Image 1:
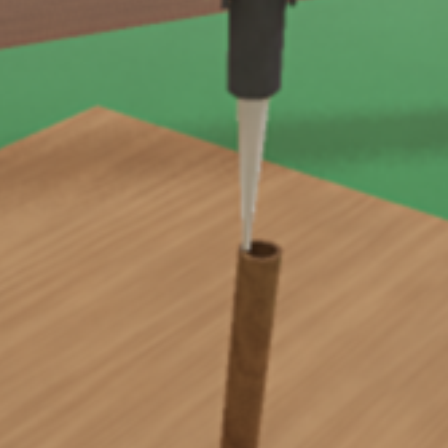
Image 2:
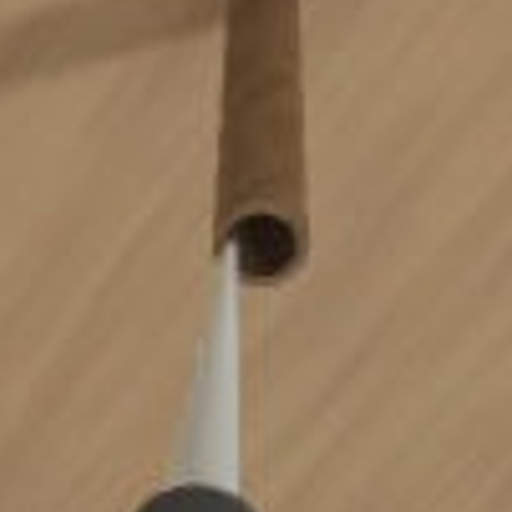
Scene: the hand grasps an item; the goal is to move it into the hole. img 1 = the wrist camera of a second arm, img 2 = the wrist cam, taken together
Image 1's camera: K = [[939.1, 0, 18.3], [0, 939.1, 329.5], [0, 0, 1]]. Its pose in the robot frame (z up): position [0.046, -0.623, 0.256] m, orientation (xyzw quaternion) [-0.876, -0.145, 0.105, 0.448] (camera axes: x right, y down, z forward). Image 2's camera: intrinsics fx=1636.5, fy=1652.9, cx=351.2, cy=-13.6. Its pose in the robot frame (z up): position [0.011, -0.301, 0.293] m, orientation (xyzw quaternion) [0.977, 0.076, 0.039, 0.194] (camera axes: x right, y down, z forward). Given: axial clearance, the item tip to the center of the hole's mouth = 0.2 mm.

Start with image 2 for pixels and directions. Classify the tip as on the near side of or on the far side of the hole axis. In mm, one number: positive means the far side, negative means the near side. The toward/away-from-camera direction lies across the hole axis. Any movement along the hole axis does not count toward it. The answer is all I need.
0.2

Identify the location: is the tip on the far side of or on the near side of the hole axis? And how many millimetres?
far side, 0.2 mm

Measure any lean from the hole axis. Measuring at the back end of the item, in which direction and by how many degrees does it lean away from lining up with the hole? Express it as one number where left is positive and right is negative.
+2°

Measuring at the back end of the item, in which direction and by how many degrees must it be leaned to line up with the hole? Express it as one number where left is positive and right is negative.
-2°

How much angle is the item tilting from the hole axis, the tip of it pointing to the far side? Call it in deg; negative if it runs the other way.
-4

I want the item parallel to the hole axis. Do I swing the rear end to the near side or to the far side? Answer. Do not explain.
near side
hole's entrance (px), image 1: (260, 249)
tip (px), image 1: (246, 248)
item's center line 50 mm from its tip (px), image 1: (254, 68)
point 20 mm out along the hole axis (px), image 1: (267, 181)
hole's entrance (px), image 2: (260, 245)
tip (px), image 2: (229, 248)
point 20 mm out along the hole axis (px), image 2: (259, 346)
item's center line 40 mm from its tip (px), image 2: (201, 495)
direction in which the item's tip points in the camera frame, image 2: [0.00, -0.44, 0.90]
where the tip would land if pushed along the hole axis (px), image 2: (229, 247)
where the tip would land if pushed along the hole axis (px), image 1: (246, 249)
